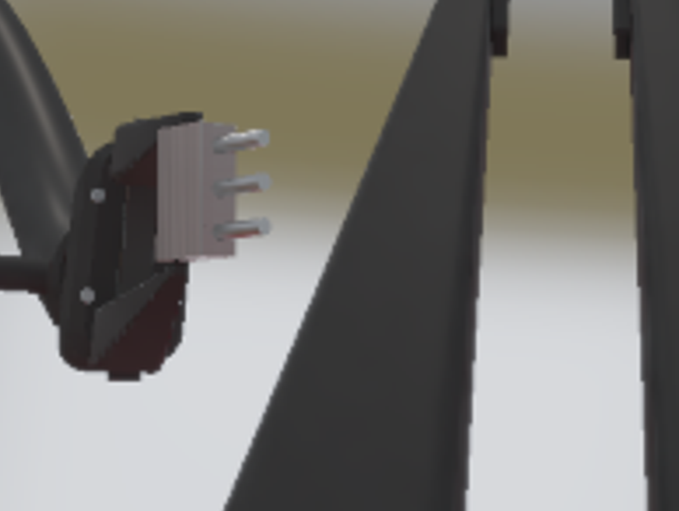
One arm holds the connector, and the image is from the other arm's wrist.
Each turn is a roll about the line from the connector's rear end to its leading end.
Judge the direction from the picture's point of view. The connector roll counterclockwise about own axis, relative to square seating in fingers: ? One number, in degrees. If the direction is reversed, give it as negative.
7
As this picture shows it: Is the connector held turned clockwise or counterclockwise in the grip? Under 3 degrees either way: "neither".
Counterclockwise
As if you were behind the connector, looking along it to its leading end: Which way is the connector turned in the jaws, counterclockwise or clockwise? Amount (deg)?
7 degrees clockwise
